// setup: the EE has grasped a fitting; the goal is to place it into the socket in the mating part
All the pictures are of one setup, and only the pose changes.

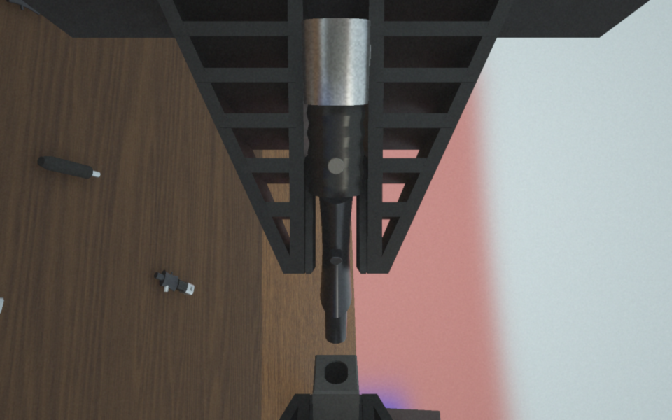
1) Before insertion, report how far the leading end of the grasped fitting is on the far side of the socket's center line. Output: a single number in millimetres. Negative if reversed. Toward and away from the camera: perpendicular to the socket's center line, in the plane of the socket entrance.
0.0
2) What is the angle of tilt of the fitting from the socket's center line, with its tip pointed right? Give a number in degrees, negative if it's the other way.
0
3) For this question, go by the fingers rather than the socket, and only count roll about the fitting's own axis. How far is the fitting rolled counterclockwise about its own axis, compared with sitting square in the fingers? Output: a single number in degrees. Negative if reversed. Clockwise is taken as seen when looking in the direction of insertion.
0
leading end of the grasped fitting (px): [335, 334]
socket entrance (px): [335, 371]

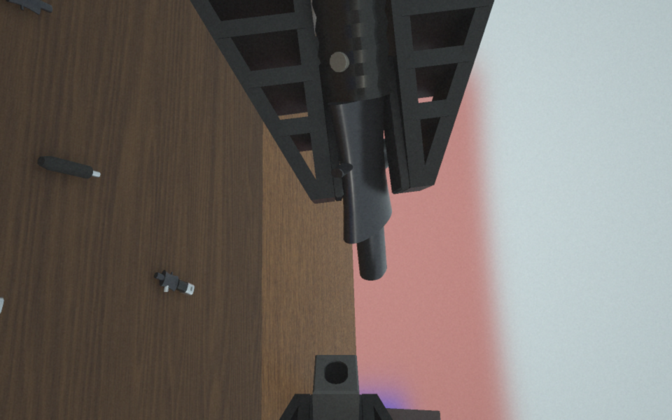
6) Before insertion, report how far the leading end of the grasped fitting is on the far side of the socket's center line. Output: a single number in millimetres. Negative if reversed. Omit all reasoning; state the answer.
-2.6
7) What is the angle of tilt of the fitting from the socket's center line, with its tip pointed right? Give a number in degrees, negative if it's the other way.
+6
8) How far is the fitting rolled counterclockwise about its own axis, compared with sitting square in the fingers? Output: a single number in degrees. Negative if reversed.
-29
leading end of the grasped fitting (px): [373, 272]
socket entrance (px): [335, 371]

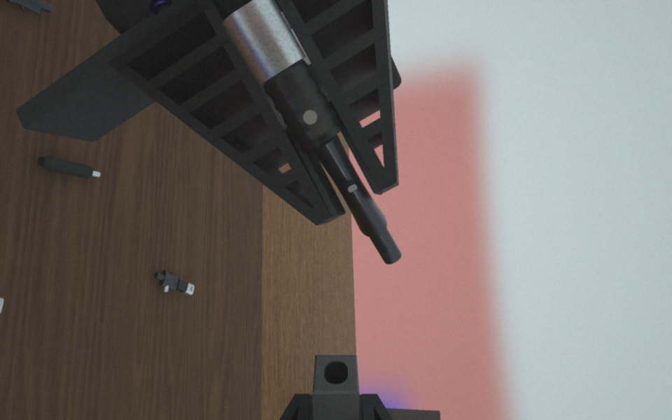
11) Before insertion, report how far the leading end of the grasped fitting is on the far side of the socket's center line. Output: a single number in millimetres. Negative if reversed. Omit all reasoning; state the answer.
+15.9
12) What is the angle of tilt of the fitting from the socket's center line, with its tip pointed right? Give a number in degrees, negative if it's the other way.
+30
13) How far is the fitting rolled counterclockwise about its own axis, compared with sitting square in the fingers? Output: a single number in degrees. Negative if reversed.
+8
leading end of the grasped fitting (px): [392, 256]
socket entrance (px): [335, 371]

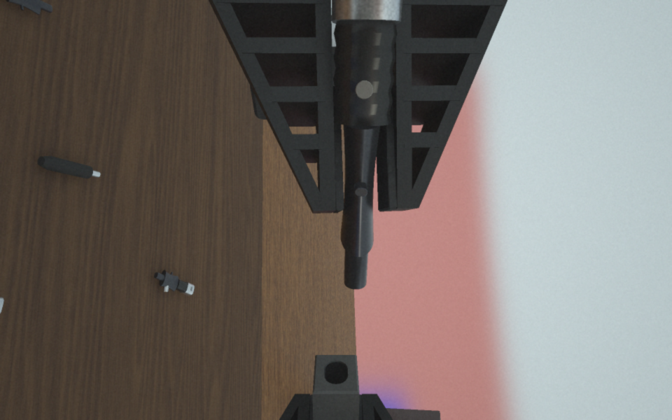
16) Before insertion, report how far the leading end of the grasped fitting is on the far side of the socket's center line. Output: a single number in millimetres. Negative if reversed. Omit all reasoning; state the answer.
+1.4
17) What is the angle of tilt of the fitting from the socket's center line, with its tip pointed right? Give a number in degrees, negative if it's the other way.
-1
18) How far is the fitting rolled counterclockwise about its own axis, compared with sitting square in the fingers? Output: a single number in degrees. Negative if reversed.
-6
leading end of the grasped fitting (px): [355, 281]
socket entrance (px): [335, 371]
